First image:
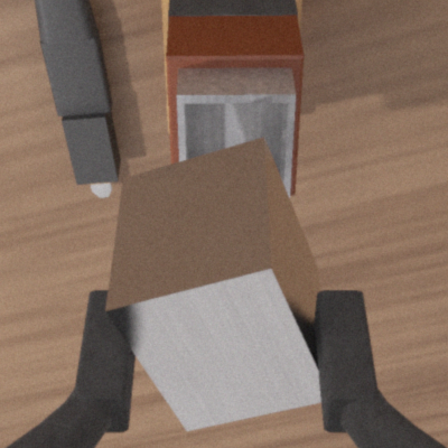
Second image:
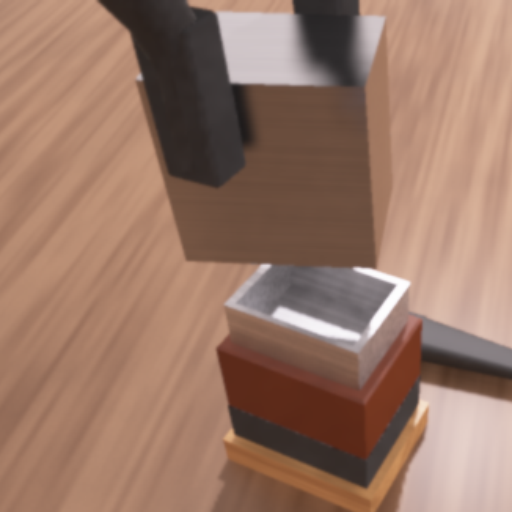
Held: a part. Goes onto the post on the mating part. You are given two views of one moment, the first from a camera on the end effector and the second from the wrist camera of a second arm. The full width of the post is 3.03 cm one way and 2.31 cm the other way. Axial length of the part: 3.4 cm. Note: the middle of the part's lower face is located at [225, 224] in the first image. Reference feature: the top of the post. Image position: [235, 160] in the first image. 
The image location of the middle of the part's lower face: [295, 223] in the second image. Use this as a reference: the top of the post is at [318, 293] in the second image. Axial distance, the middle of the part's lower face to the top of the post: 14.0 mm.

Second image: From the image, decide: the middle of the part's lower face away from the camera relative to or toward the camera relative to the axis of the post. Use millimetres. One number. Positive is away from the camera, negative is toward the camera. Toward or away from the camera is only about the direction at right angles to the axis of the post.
5
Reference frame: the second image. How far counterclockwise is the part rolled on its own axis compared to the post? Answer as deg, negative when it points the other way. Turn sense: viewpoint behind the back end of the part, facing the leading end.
20
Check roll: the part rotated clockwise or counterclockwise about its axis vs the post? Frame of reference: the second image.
Counterclockwise
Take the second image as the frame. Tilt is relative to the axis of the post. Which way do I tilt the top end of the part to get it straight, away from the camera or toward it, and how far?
Toward the camera, 3 degrees
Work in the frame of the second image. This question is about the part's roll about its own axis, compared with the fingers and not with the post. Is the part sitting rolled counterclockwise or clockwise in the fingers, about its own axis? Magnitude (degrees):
Counterclockwise, 20°
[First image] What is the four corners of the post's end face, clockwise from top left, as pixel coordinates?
[176, 95], [295, 94], [288, 218], [181, 219]
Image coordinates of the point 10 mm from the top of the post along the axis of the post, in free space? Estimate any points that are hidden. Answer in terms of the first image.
[236, 189]
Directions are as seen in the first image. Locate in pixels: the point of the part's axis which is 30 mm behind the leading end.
[224, 339]
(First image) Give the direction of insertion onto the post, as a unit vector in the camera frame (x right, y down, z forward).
[-0.02, -0.66, 0.75]
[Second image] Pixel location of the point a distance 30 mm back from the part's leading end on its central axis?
[273, 70]
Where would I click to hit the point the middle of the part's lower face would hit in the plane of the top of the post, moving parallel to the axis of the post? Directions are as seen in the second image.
[301, 278]
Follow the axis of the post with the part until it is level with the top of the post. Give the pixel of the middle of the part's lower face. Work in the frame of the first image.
[224, 182]
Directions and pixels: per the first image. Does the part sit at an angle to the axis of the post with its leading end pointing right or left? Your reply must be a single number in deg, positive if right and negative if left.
1
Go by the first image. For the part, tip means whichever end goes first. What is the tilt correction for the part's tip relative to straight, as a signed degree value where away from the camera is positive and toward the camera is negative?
+3°
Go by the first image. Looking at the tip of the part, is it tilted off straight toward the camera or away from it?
Toward
